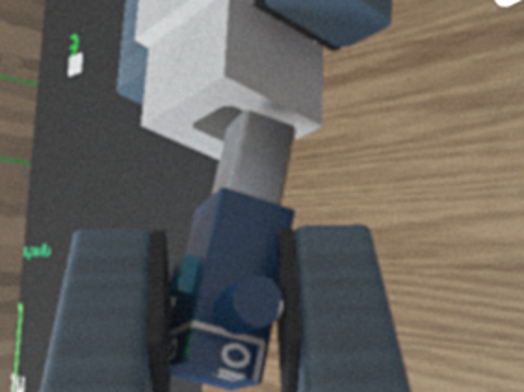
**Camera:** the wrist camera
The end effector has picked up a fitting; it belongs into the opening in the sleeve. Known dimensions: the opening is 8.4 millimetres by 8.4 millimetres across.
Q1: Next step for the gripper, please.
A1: Tilt the fitting's tail end 9 degrees right and 5 degrees to the near side, pivoting on its tip. Roll it 20 degrees clockwise, as seen from its tail end. Shift the fitting 4 mm left and 5 mm to the far side. Then push it straight in.
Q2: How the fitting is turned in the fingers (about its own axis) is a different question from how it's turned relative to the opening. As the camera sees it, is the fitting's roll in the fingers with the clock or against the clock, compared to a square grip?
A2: with the clock
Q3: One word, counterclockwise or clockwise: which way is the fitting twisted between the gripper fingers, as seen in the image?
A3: clockwise
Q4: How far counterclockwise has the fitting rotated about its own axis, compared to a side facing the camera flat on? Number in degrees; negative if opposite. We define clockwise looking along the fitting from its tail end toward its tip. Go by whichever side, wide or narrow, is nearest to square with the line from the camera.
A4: -17
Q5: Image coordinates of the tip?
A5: x=261, y=127
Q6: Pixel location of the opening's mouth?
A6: x=231, y=125
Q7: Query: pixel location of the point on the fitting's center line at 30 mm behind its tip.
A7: x=213, y=353
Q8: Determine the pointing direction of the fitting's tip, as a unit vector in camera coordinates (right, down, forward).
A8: [0.20, -0.94, 0.28]
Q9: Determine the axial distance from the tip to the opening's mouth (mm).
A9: 3 mm
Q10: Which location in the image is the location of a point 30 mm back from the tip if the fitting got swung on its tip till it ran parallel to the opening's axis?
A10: x=252, y=352
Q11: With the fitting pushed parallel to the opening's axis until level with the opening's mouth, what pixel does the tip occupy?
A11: x=262, y=106
